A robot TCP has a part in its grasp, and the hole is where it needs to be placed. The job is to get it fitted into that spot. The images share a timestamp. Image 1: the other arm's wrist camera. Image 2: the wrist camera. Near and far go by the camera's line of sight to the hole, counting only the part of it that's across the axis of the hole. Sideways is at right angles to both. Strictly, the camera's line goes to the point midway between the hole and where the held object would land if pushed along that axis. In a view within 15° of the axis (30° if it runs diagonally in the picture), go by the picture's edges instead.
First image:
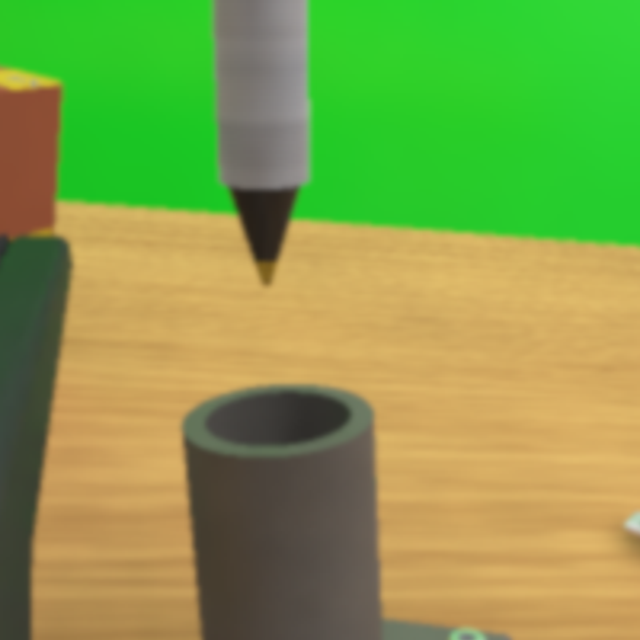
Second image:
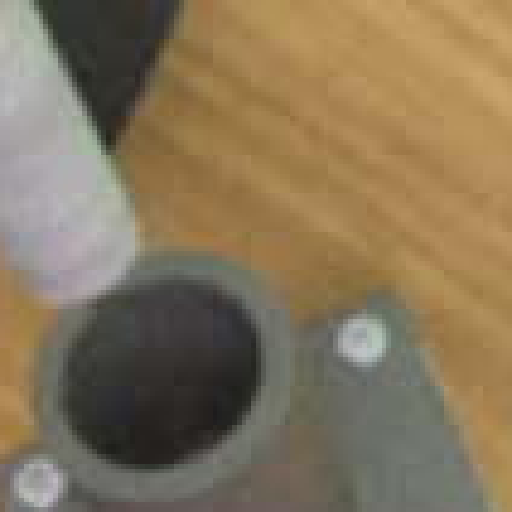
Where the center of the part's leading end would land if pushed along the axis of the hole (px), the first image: (275, 421)
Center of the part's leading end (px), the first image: (266, 285)
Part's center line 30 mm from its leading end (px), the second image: (18, 145)
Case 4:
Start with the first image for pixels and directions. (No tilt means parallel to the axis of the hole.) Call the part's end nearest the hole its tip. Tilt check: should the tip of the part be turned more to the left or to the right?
right
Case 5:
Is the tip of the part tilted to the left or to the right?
The tip is tilted to the left.
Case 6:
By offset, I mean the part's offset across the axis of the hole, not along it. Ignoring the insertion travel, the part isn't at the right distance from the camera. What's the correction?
Move it farther from the camera.
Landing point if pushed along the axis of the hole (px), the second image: (147, 381)
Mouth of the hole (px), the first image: (278, 417)
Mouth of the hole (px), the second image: (162, 371)
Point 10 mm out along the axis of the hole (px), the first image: (273, 338)
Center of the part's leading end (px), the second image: (105, 302)
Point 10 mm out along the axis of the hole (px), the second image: (139, 326)
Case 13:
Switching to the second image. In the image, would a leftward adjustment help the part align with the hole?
No
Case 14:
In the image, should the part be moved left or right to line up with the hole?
Right
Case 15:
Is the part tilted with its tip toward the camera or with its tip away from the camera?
It's tilted 2.4° with its tip away from the camera.
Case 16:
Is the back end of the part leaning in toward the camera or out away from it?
toward
